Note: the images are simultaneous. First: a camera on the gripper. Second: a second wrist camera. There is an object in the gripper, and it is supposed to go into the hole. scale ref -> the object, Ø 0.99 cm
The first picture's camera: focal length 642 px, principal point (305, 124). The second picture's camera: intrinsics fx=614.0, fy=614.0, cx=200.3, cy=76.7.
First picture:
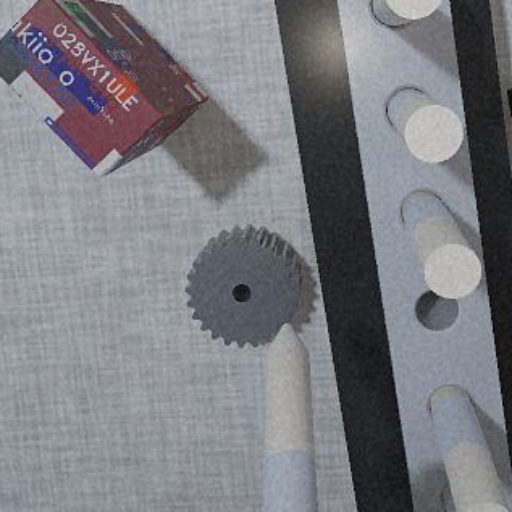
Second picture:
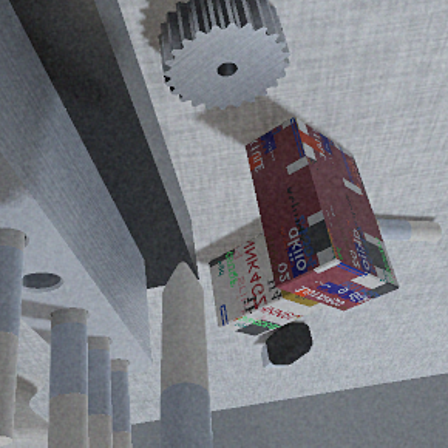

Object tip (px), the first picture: (287, 327)
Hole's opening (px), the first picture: (437, 311)
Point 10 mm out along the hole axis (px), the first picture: (444, 330)
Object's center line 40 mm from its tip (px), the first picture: (290, 488)
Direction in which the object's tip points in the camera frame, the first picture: [-0.04, -0.47, 0.88]
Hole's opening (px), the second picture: (39, 282)
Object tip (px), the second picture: (182, 265)
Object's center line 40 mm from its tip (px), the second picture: (185, 419)
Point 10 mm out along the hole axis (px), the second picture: (37, 323)
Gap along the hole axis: 1.7 mm
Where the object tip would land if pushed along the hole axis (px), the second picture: (182, 259)
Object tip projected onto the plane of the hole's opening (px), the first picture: (287, 324)
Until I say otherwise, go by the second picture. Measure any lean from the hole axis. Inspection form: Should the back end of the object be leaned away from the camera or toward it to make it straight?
The back end should be leaned 21° away from the camera.
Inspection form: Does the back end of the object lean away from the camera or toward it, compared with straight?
The back end leans 21° toward the camera.
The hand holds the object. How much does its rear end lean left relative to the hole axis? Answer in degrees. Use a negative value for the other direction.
+7
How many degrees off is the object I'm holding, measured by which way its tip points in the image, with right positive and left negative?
7°
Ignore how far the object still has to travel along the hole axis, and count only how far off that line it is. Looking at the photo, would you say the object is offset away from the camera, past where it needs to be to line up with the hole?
No
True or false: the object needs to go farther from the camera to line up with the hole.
True
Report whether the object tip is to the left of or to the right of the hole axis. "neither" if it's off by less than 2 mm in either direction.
Right
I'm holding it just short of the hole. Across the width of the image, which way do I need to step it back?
To the left.
